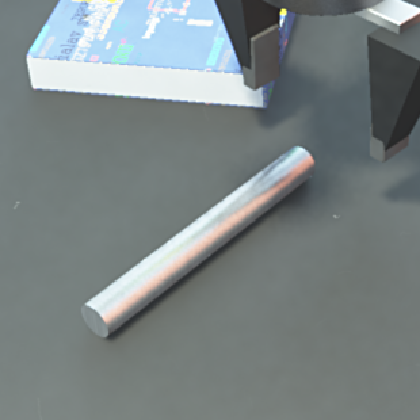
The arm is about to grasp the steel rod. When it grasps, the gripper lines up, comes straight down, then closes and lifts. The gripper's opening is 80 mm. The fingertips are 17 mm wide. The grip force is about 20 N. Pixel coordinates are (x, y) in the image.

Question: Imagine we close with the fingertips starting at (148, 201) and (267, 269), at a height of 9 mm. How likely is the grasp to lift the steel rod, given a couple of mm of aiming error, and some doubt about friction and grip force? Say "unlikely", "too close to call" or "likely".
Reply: likely
